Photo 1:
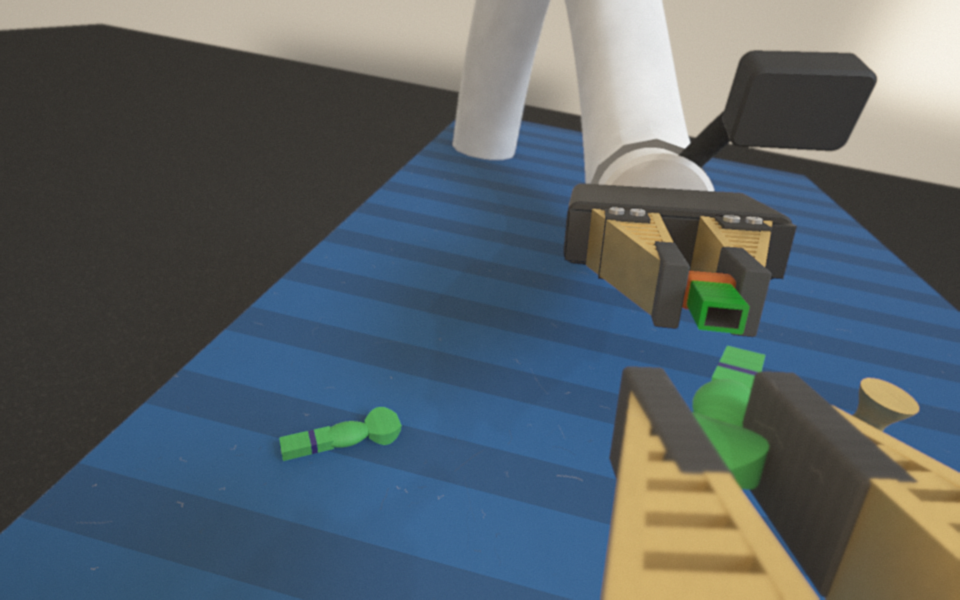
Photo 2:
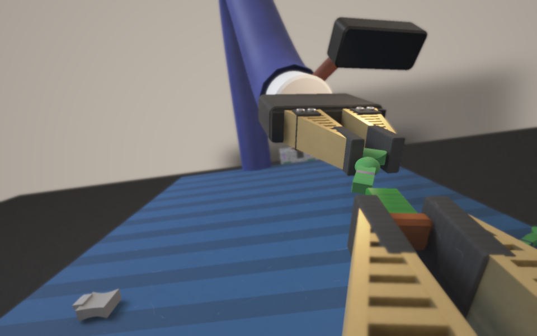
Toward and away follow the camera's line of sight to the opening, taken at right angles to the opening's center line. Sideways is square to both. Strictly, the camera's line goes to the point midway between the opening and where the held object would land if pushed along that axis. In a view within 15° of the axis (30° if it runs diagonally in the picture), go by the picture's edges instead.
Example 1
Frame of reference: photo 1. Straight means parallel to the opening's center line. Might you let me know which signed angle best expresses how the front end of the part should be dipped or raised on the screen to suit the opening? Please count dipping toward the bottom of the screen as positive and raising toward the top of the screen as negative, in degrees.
-2°

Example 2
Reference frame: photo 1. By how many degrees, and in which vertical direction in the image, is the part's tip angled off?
2° down

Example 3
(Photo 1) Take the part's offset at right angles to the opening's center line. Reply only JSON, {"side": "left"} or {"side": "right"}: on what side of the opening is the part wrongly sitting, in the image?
{"side": "right"}

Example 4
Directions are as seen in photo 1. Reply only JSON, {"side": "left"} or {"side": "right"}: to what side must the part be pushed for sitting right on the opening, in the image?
{"side": "left"}

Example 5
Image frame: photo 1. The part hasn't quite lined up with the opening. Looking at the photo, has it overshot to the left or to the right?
It has overshot to the right.

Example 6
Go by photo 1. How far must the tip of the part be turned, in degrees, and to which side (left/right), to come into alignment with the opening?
22 degrees, left

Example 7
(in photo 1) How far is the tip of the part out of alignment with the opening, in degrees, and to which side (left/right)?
22 degrees, right

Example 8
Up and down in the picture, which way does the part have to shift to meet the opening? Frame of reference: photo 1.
Up
